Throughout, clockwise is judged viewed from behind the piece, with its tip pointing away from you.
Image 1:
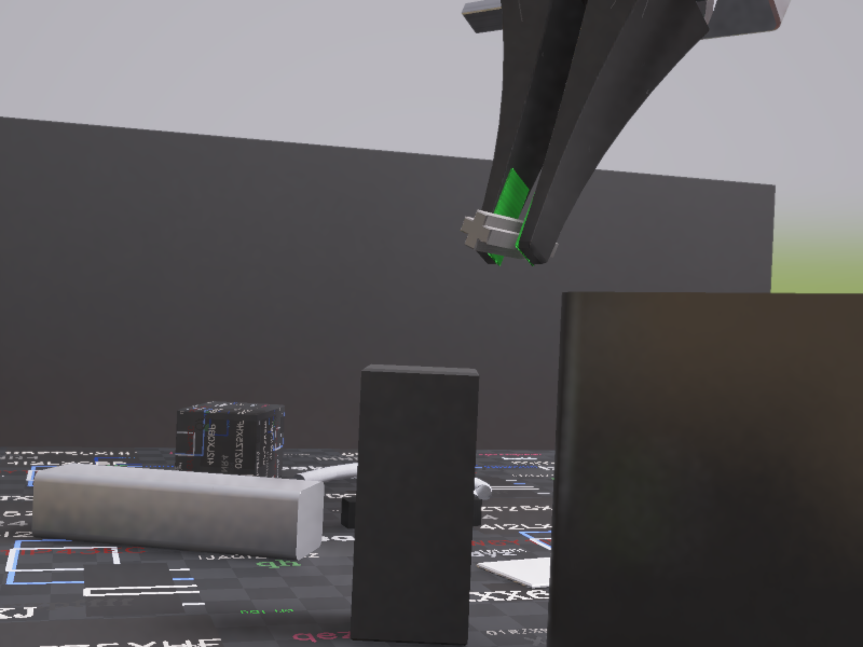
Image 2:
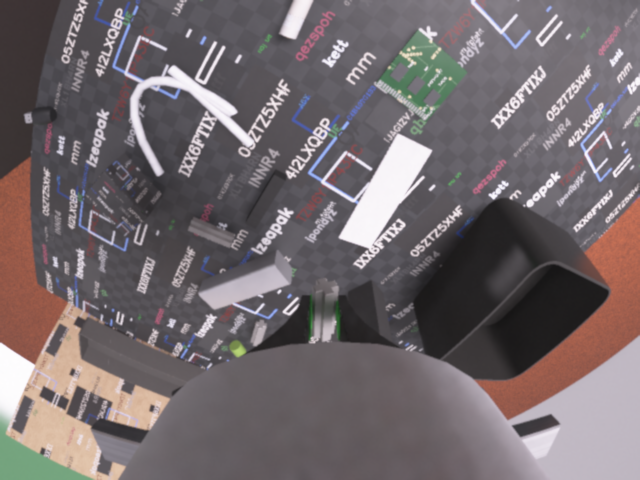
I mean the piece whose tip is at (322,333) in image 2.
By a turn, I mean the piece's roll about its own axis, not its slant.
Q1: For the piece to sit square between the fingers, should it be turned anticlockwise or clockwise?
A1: Clockwise
